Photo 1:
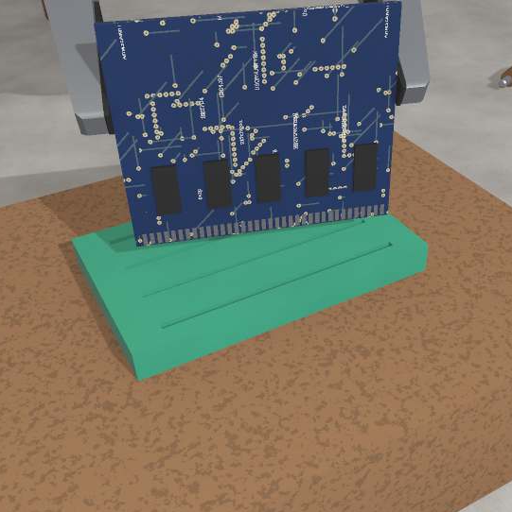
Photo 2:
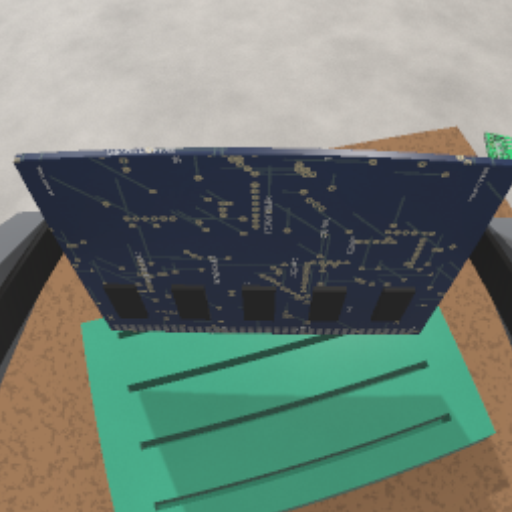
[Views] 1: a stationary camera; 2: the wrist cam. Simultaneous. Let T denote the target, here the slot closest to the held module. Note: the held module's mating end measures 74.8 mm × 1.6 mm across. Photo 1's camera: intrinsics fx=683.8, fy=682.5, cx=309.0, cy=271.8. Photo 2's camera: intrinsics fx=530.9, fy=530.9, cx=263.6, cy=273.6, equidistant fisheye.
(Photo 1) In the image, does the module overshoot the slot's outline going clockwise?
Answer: Yes.
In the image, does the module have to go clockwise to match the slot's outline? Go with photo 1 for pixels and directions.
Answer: No.
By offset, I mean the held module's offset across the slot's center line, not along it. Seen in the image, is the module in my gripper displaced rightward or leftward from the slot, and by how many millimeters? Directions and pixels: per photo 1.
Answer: Rightward, 2.0 mm
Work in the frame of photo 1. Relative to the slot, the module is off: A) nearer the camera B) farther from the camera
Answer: A
